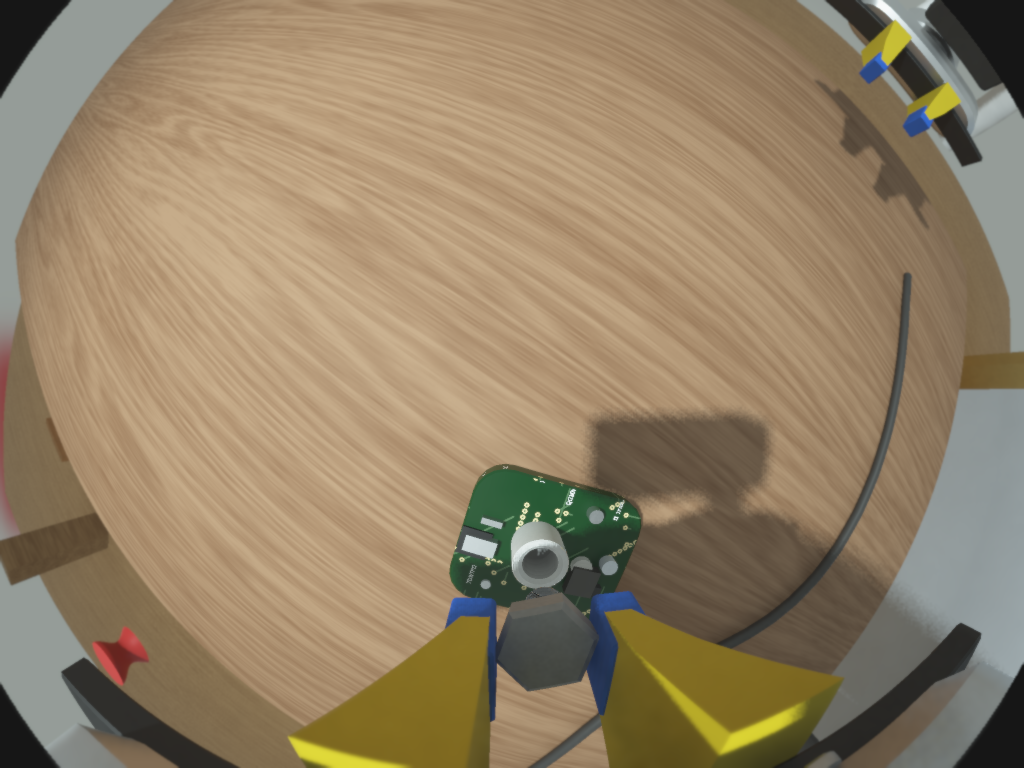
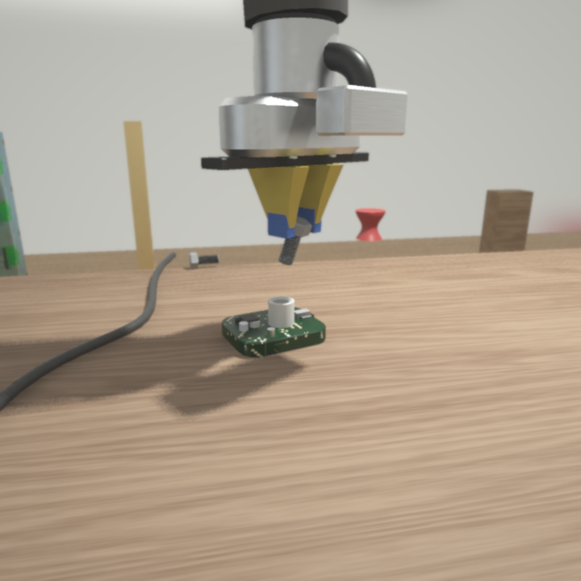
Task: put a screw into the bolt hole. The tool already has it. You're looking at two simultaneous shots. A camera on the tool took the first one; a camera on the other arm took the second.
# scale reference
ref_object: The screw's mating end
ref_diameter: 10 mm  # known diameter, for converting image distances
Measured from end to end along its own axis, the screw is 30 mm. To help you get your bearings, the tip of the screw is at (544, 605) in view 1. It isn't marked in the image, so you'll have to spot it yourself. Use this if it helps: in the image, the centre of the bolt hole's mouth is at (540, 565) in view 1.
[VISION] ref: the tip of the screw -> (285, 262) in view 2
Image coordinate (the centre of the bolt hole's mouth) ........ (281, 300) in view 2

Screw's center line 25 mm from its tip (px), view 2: (296, 227)
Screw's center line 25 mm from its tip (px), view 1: (545, 641)
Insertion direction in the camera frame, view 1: [0.00, 0.00, 1.00]
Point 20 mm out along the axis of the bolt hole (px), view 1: (547, 599)

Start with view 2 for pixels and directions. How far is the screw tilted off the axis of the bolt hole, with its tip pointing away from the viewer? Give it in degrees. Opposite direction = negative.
10

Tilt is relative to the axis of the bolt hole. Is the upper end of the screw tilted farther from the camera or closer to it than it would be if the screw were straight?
closer
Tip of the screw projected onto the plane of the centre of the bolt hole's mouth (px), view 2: (285, 300)
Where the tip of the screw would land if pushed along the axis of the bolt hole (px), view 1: (536, 558)

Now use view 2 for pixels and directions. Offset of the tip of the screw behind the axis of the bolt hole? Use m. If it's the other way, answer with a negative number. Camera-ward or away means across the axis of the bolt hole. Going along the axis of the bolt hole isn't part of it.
-0.0009

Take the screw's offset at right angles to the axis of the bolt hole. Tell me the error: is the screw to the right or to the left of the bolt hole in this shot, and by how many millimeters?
To the right, 2.9 millimeters
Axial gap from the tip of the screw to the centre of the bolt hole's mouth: 0.0266 m

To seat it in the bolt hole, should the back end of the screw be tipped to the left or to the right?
left

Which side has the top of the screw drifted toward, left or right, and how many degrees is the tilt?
Right, 17°

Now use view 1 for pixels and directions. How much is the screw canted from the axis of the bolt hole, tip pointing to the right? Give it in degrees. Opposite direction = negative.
2

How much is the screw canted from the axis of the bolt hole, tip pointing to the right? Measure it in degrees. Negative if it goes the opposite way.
2
